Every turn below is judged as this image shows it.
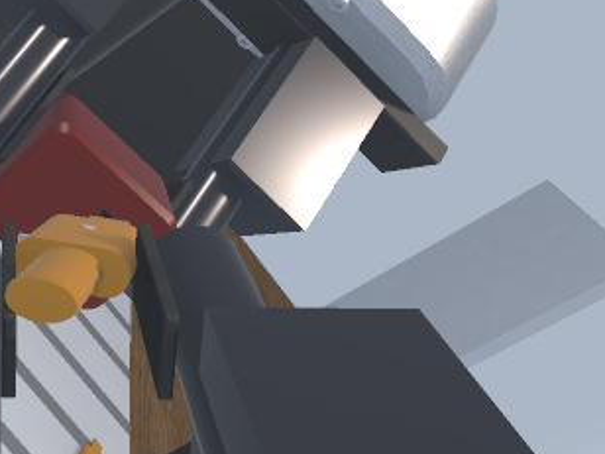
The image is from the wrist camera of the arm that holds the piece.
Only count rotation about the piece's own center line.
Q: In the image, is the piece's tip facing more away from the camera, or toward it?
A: away
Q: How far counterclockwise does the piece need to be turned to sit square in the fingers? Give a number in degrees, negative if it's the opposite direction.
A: 6
